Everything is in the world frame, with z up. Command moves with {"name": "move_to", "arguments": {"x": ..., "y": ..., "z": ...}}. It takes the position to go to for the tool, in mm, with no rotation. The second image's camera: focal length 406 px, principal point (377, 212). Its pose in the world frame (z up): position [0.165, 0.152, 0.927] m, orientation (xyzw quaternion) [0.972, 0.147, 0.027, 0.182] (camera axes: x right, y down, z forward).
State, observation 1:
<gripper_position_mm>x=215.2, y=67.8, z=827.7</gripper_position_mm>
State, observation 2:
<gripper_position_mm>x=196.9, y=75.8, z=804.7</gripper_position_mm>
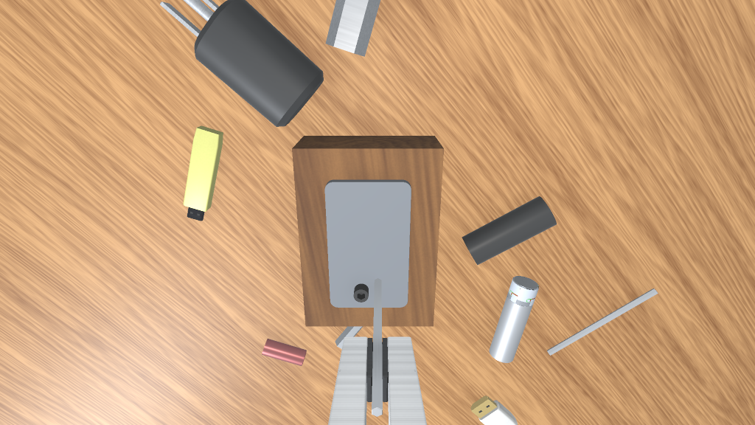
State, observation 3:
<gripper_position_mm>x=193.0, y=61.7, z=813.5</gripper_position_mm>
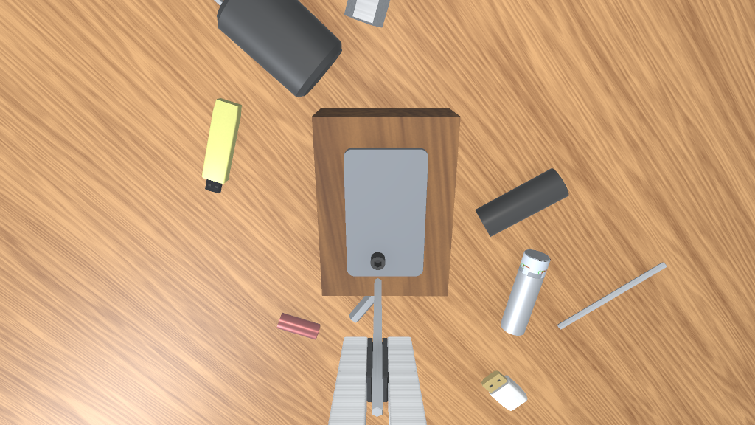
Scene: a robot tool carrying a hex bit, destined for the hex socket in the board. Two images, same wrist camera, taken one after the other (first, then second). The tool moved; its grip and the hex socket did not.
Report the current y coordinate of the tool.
61.7 mm
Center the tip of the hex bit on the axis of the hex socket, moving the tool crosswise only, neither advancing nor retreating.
{"name": "move_to", "arguments": {"x": 193.0, "y": 61.7, "z": 813.5}}
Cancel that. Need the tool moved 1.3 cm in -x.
{"name": "move_to", "arguments": {"x": 180.0, "y": 61.7, "z": 813.5}}
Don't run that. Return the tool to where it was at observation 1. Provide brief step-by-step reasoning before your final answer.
Now at x=193.0, y=61.7, z=813.5
Move by x=22.2, y=6.1, z=14.2
x: 193.0 + 22.2 = 215.2
y: 61.7 + 6.1 = 67.8
z: 813.5 + 14.2 = 827.7
=> {"name": "move_to", "arguments": {"x": 215.2, "y": 67.8, "z": 827.7}}
